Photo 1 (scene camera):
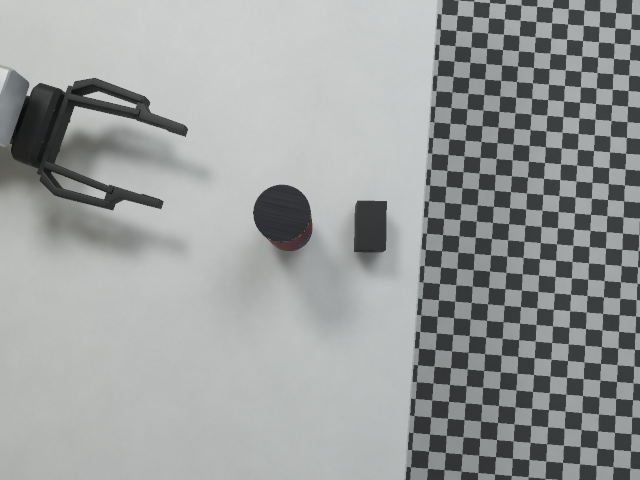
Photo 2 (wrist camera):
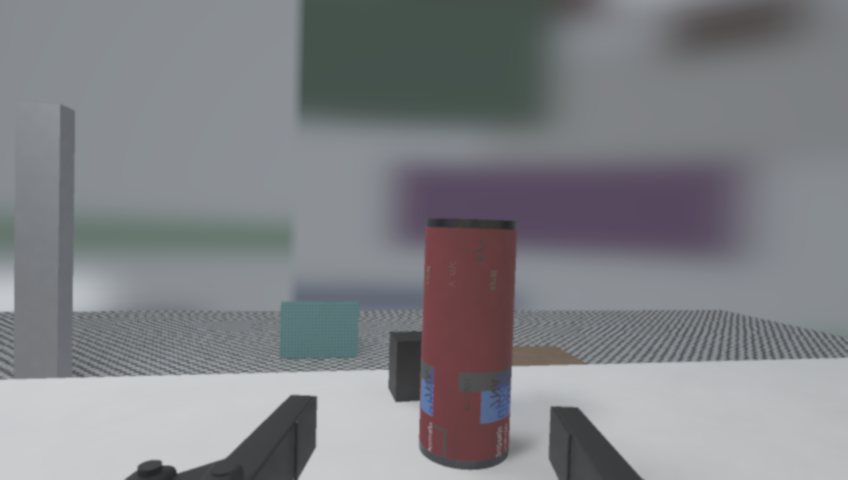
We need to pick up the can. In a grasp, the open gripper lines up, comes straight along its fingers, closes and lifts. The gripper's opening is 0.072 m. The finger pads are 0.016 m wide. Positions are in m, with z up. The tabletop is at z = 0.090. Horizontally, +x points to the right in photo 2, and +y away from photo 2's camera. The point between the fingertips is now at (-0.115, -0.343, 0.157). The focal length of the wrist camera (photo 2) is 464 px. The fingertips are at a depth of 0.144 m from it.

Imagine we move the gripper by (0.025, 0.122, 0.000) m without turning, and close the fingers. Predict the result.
It's held firmly, and lifts cleanly.
